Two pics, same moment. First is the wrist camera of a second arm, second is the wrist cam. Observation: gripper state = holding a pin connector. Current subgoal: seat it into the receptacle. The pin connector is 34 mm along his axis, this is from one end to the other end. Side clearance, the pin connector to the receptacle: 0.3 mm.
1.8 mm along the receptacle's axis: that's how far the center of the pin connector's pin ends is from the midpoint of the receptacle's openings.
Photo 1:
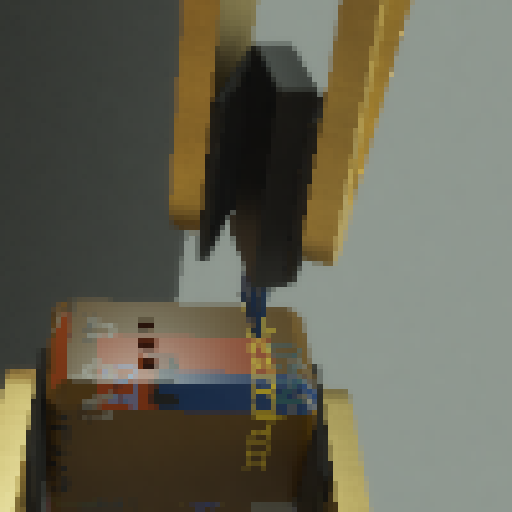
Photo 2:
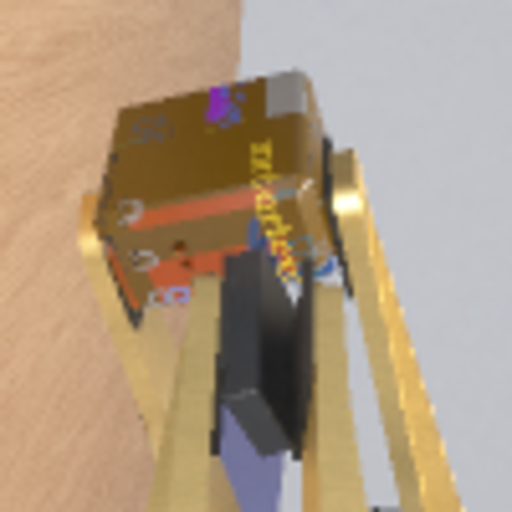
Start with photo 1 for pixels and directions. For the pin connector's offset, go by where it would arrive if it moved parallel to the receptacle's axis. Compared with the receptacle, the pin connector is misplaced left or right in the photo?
Right

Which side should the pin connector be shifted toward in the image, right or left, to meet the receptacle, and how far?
Left, 12.1 mm
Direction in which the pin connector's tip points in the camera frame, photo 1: [-0.09, 0.78, 0.62]
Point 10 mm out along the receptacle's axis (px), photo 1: (151, 277)

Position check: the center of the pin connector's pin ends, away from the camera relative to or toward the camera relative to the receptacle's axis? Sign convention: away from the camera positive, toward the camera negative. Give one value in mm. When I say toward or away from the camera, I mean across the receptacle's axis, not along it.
5.1

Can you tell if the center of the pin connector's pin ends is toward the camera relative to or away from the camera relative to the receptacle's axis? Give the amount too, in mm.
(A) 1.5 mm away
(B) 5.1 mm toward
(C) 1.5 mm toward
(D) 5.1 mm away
D
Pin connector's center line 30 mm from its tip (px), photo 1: (280, 101)
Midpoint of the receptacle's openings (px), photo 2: (186, 265)

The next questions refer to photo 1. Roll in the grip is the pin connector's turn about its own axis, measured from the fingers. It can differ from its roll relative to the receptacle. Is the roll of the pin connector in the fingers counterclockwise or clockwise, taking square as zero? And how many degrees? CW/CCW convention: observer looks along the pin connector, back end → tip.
Hard to tell from this view: probably between 19.0° counterclockwise and 47.0° counterclockwise. I'd look again from closer, or from another side.
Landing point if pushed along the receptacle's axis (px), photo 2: (265, 230)
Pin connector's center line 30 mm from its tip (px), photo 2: (260, 398)
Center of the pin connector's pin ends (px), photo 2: (264, 238)
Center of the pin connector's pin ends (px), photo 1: (250, 316)

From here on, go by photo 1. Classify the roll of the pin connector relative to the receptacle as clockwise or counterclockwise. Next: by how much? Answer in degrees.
Can't tell exactly from this view: somewhere between 1.0° counterclockwise and 29.0° counterclockwise. A closer look or another angle would help.

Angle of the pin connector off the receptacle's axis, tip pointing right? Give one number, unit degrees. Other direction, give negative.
0.0

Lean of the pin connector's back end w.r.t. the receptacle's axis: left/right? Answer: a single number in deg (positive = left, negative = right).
0.0
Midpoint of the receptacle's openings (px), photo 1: (146, 343)
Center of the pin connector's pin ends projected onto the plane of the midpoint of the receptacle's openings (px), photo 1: (248, 328)
